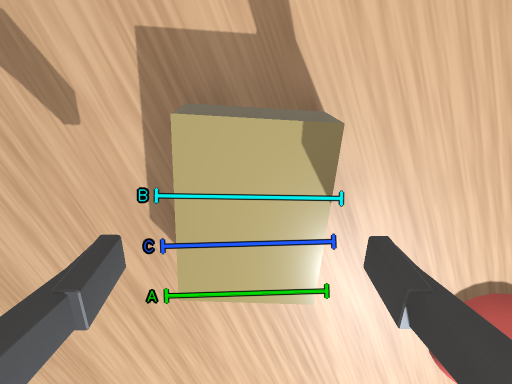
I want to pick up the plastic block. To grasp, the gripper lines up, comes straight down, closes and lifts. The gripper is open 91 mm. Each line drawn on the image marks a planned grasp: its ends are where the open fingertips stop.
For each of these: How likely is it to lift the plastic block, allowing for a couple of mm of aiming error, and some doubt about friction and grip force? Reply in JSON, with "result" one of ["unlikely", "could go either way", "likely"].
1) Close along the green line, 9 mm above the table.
{"result": "unlikely"}
